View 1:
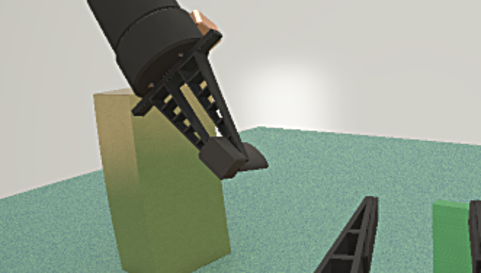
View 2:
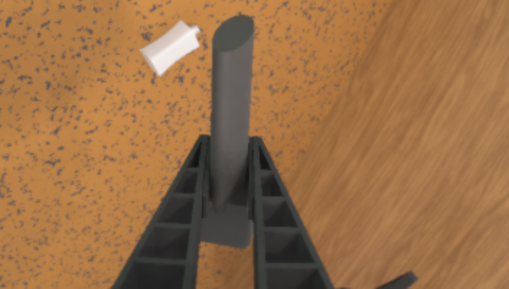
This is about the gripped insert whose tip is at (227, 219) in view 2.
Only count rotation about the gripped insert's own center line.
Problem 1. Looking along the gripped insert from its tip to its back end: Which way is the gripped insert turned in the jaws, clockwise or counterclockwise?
Counterclockwise
